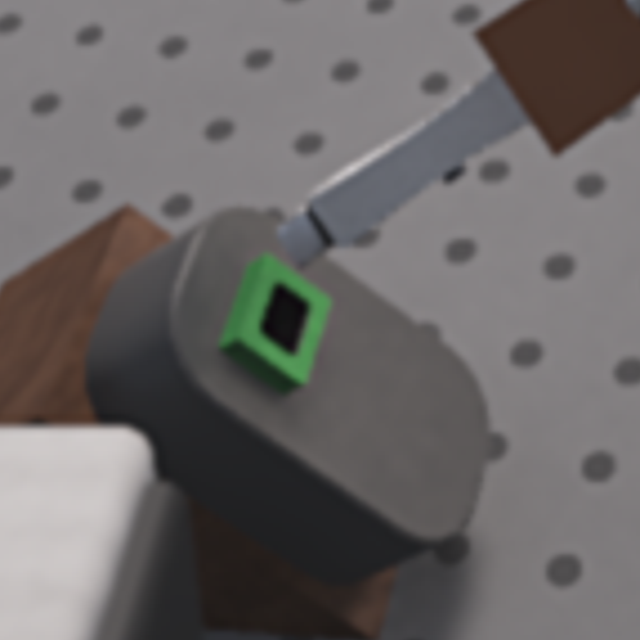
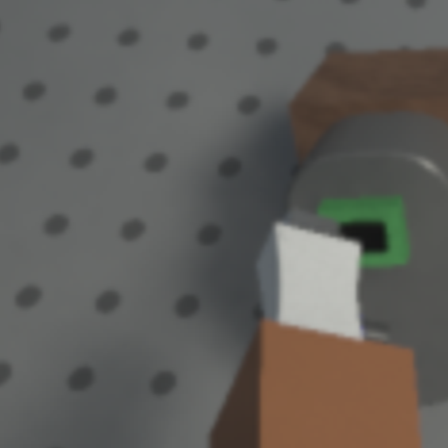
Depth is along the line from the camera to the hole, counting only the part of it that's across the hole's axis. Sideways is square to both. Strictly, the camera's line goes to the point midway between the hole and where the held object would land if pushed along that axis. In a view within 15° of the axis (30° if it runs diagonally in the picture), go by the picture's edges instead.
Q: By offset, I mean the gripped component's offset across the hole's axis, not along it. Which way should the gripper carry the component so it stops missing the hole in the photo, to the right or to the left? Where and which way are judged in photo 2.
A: It should carry it to the right.

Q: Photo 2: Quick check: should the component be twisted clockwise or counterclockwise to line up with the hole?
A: counterclockwise

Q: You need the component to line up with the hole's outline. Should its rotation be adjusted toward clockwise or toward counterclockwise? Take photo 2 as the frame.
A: It should be adjusted toward counterclockwise.

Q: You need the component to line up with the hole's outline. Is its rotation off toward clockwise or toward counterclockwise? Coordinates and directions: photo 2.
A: It's off toward clockwise.

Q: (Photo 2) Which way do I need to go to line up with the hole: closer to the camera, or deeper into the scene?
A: Deeper into the scene.

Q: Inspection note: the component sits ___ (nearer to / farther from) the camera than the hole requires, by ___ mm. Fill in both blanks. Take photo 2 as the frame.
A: Nearer to, 6.8 mm

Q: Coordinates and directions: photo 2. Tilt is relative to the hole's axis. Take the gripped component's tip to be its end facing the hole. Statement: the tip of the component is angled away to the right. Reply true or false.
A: false
